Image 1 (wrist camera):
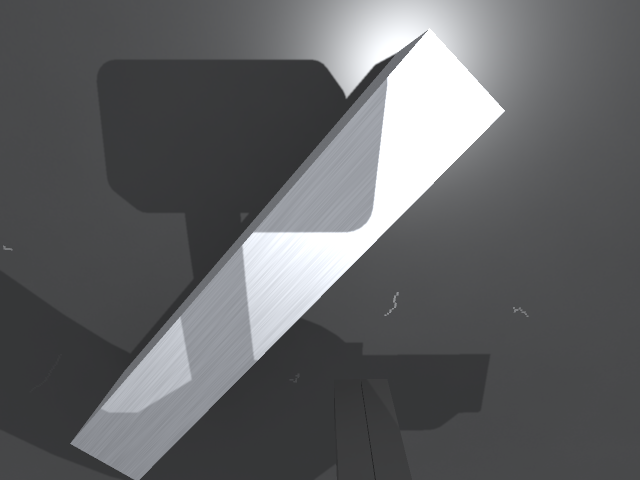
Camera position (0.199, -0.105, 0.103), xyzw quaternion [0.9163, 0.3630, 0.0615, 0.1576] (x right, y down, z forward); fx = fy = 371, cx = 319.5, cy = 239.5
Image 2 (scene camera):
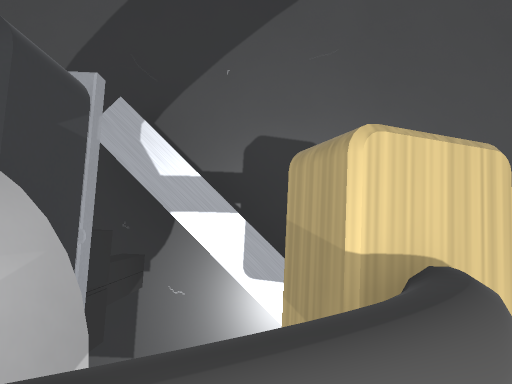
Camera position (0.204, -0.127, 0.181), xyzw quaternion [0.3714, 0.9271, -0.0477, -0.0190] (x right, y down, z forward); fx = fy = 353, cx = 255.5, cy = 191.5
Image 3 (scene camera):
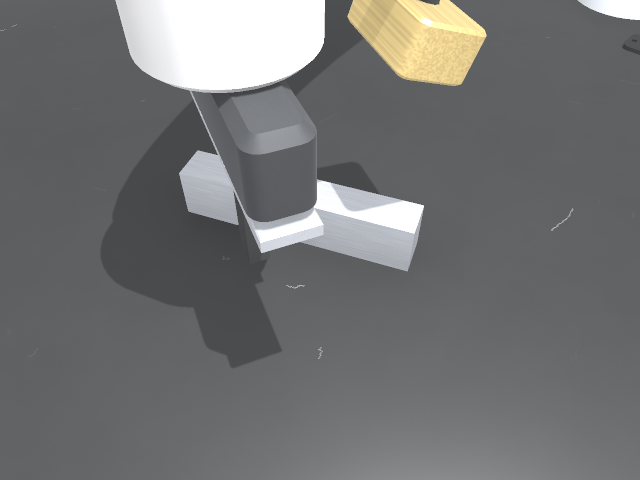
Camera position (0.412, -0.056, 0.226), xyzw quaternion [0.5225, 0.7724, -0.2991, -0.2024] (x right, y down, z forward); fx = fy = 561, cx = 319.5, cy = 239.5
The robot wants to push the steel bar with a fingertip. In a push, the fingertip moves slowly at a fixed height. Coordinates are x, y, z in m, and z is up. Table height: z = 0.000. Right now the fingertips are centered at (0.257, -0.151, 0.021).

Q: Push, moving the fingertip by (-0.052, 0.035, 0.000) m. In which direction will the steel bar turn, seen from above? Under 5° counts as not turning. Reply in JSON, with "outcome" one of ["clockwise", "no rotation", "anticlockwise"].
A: {"outcome": "anticlockwise"}
